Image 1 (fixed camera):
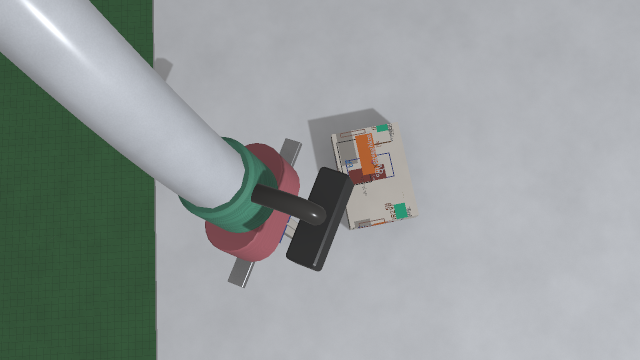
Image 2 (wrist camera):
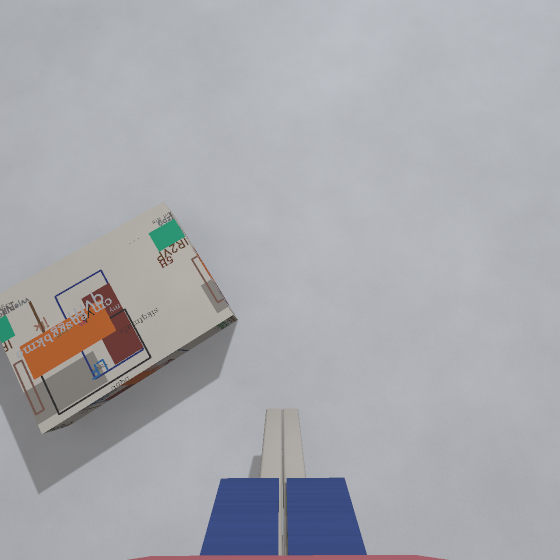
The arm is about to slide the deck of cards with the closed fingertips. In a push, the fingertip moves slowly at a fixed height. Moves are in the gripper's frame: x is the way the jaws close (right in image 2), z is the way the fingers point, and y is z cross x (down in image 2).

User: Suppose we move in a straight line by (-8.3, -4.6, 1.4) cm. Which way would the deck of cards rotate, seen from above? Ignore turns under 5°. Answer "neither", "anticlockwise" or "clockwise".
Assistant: neither

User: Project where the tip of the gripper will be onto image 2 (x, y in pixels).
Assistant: (109, 313)

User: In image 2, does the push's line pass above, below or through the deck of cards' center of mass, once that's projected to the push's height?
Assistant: Through it
